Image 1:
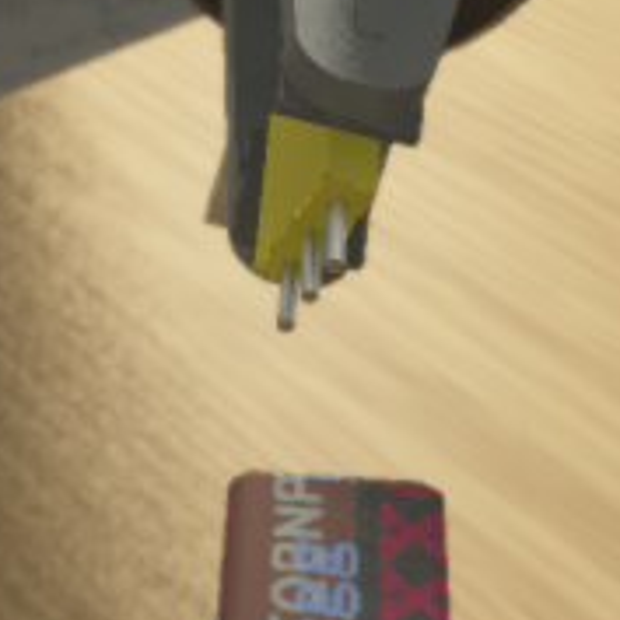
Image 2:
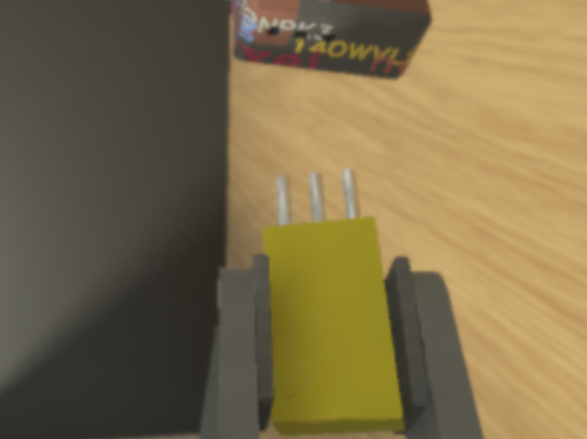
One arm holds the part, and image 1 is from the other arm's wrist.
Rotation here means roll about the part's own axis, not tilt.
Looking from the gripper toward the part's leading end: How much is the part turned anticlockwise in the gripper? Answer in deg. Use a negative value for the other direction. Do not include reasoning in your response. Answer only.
13
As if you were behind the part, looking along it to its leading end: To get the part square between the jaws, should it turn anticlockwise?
No
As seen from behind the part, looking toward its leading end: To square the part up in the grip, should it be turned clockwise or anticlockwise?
Clockwise
